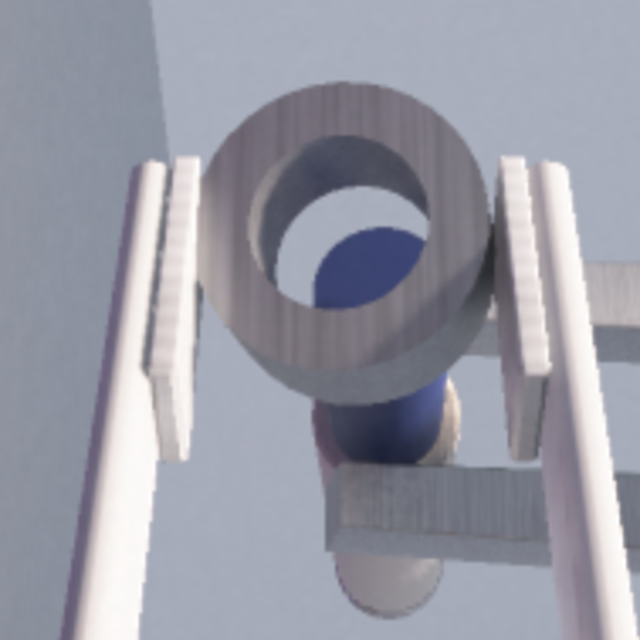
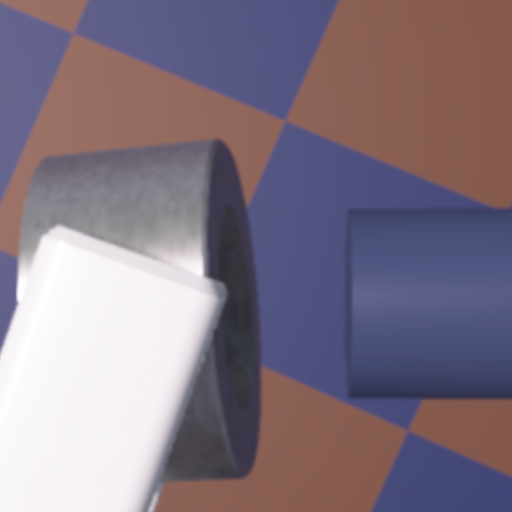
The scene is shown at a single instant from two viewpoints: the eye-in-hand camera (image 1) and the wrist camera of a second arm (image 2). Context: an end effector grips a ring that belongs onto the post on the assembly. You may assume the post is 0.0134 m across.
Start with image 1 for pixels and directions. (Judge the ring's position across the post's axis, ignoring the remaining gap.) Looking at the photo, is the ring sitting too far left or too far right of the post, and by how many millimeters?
Too far left, 2.2 mm
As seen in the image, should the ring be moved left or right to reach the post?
Right
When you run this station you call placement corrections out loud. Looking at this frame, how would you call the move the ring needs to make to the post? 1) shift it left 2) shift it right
2
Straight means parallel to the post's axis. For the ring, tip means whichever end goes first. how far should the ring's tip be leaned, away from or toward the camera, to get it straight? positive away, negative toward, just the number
-4°
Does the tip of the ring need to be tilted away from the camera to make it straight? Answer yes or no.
no
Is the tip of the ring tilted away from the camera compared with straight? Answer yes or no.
yes
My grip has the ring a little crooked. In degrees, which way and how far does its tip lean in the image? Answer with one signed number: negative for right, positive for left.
-6°
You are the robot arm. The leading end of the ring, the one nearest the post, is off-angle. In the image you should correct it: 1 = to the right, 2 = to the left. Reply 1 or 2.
2
